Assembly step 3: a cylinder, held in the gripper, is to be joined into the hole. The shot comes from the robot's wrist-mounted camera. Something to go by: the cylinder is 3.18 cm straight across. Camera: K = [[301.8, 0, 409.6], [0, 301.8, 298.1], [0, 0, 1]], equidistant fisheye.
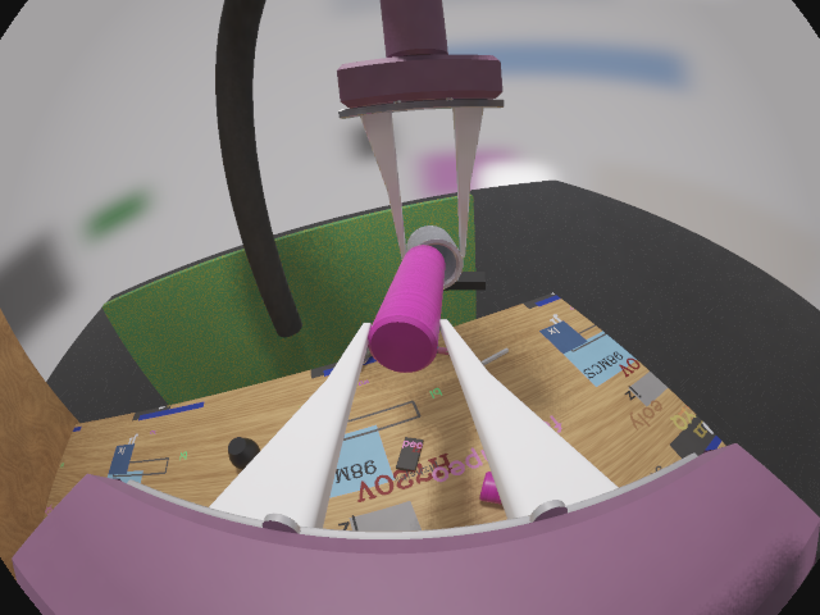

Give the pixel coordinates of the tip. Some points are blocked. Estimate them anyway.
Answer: [424, 264]

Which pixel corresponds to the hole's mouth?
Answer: [435, 265]

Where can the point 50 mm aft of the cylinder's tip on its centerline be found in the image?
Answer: [416, 293]

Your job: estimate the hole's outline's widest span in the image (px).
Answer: 42 px

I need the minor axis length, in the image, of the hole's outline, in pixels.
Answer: 39 px

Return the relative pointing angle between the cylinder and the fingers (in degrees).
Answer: 17°

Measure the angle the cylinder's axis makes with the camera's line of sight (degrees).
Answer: 21°

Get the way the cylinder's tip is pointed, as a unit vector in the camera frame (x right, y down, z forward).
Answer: [0.14, -0.45, 0.88]

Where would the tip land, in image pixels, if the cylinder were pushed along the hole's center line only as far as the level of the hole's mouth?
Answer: [423, 262]

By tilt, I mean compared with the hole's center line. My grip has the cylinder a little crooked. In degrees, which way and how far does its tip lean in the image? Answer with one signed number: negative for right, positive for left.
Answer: -10°

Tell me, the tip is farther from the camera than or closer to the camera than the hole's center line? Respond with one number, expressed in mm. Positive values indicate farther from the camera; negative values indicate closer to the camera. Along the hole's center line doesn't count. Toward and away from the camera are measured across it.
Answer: -5.2

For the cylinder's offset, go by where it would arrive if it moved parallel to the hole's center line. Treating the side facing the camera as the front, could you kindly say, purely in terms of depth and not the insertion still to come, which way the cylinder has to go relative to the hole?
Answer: Toward the back
